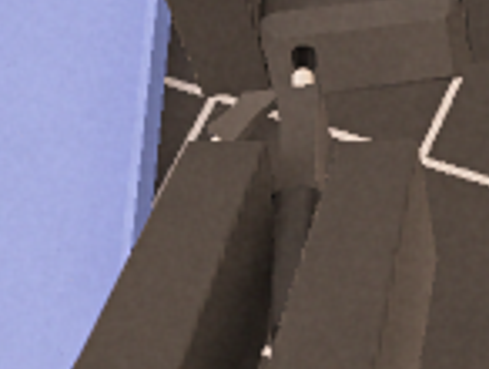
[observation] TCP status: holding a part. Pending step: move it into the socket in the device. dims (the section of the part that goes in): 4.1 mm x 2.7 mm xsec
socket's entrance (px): (304, 59)
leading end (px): (304, 80)
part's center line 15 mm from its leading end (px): (302, 161)
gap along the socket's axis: 5 mm
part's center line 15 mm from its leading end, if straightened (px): (302, 151)
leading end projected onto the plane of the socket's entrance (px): (304, 59)
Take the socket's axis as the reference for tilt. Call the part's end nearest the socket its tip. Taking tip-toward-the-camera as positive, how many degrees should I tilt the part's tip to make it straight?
-6 degrees
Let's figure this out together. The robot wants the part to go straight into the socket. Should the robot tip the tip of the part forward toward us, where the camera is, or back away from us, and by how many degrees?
Back away from us, 6 degrees.
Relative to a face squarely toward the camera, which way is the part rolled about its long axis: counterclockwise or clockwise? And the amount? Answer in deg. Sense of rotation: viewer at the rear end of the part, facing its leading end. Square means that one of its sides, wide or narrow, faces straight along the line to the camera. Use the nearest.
Unclear from this view: somewhere between 3° counterclockwise and 34° counterclockwise. A closer look or another angle would help.
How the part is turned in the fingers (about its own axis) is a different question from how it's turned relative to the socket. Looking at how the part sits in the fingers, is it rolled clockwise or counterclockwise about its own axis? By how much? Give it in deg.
Unclear from this view: somewhere between 7° clockwise and 24° counterclockwise. I'd look again from closer, or from another side.
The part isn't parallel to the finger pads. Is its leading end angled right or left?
left
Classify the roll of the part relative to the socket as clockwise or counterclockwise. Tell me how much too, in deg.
Hard to tell from this view: probably between 12° clockwise and 19° counterclockwise. A closer look or another angle would help.
